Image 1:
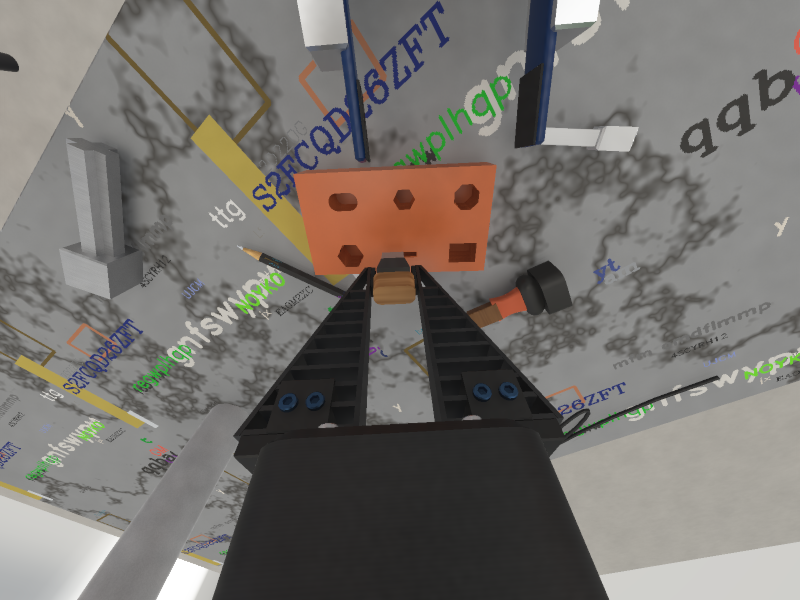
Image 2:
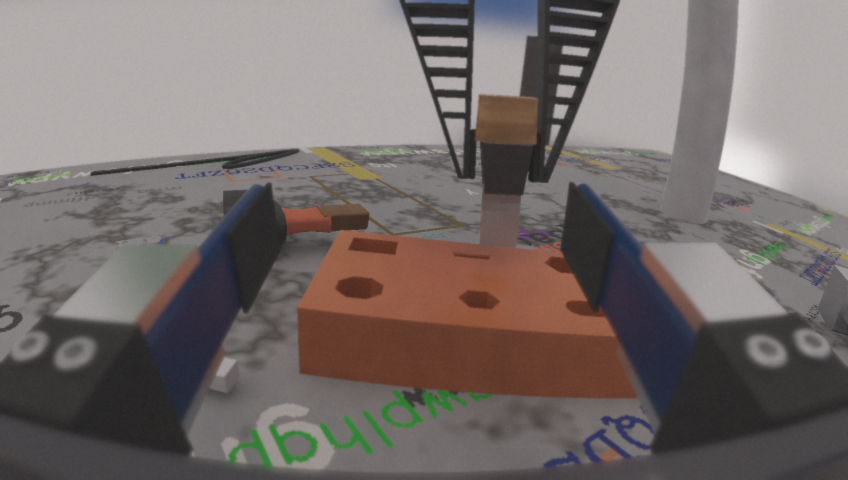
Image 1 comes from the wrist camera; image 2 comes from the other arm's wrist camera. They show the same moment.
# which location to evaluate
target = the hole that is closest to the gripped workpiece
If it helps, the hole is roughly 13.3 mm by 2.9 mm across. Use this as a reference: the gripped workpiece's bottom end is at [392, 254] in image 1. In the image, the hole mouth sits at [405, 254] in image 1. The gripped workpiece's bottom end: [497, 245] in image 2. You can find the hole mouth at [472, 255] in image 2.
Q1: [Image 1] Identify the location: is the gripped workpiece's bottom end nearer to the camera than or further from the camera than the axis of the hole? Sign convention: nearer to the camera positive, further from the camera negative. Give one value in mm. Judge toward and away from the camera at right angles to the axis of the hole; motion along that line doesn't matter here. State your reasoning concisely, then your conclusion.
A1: Image 1: tip at [392, 254], hole at [405, 254]
Image 2: tip at [497, 245], hole at [472, 255]
Let g be the gap along the axis, d the offset away from image 1's camera, and s the offset to the right in image 1
s ≈ -8.3 mm
In image 1 it looks 0.0 mm out along the axis: 0.36 g + 0.93 d + 0.06 s = 0.0
In image 2 it looks 4.8 mm out along the axis: 0.93 g + 0.38 d = 4.8
Solving: g = 5.9 mm, d = -1.7 mm
Answer: +1.7
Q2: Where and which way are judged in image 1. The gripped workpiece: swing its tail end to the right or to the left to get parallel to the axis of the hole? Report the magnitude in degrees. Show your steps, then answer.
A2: Tip at [392, 254]
50 mm back along its center line: [394, 293]
If it were straight, that would be at [386, 294]
The difference has a component of 7.8 px to the right
At about 2.19 px/mm, that's 7.8 / 2.19 = 3.6 mm
Its tail end leans asin(3.6 / 50) = 4° that way, so its tip points to the left
Answer: 4° left
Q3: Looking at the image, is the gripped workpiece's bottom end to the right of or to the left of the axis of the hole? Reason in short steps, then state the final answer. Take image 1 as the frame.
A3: Tip at [392, 254], hole at [405, 254]
Gap along the axis ≈ 6.0 mm
Pushed straight in, it lands at [393, 250]
Its miss has a component of 13.1 px to the left
Scale that way ≈ 1.58 px/mm
Offset = 13.1 / 1.58 = 8.3 mm
Answer: left
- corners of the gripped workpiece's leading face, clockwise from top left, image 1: [382, 252], [402, 251], [402, 255], [382, 256]
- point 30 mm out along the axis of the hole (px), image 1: [405, 274]
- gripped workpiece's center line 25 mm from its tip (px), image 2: [503, 176]
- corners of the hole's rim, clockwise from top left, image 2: [453, 252], [489, 256], [490, 259], [453, 255]
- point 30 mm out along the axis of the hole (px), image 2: [483, 174]
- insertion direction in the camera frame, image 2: [-0.10, 0.93, 0.36]
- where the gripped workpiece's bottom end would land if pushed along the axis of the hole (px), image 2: [494, 261]
